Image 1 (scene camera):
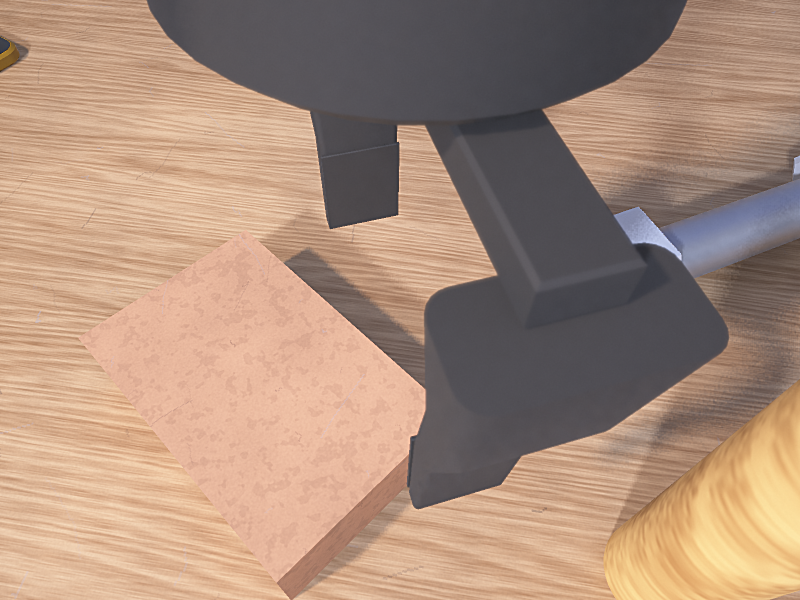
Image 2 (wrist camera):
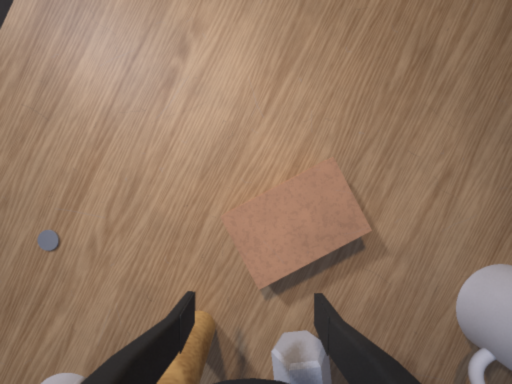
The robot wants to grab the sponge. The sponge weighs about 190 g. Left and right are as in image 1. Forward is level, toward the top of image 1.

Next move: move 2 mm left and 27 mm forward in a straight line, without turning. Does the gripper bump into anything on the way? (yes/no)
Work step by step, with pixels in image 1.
Path of the gripper's tip: [401, 329] to [393, 237]
Height above the table: 93 mm to 93 mm
Nothing is in the way.
Answer: no
